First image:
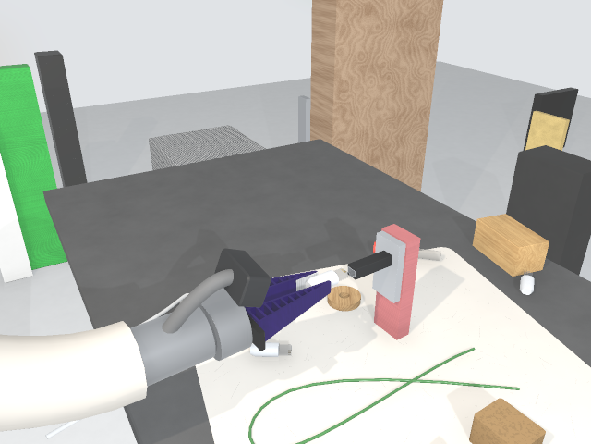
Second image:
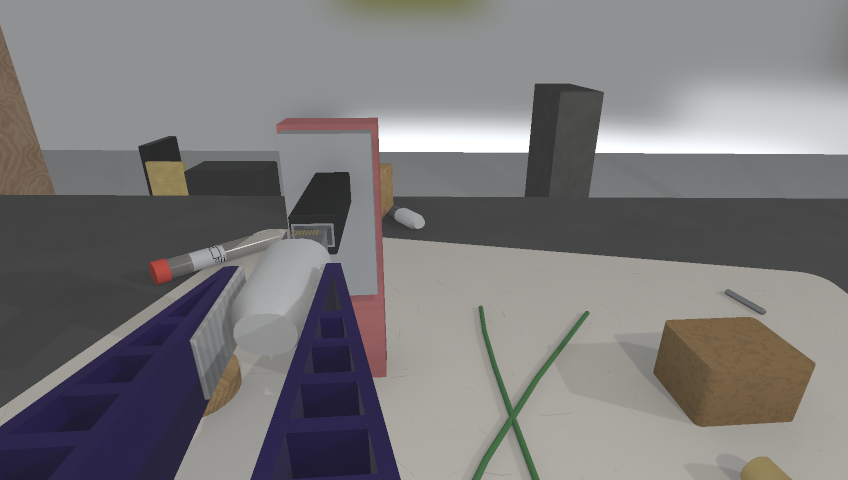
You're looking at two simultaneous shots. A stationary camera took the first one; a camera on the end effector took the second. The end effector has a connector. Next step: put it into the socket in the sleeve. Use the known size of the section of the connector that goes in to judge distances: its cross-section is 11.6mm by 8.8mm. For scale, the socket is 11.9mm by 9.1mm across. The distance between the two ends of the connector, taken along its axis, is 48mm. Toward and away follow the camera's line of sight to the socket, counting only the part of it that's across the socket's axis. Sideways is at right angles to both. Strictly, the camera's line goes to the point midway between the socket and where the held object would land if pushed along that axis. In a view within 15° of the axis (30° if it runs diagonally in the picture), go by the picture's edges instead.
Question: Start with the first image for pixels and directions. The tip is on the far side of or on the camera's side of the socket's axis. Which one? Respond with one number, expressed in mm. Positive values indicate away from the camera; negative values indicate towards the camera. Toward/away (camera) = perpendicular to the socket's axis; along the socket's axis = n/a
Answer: -1.7
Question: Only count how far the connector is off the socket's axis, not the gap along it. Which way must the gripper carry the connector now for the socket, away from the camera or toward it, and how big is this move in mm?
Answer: Away from the camera, 1.7 mm.
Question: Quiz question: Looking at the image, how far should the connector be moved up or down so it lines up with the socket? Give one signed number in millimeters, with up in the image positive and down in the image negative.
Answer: -1.9 mm
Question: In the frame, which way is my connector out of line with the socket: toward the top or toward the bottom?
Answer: top
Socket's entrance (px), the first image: (351, 271)
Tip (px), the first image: (345, 272)
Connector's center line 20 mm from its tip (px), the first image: (330, 278)
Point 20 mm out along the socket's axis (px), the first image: (337, 277)
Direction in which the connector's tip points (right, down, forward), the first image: [0.83, -0.26, 0.50]
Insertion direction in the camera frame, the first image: [0.83, -0.26, 0.50]
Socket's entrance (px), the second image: (313, 235)
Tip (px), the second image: (307, 240)
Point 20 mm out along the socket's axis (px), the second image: (301, 263)
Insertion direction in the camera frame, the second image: [-0.08, -0.38, 0.92]
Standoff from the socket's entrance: 9.5 mm
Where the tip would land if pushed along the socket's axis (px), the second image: (312, 228)
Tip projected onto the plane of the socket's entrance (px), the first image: (351, 270)
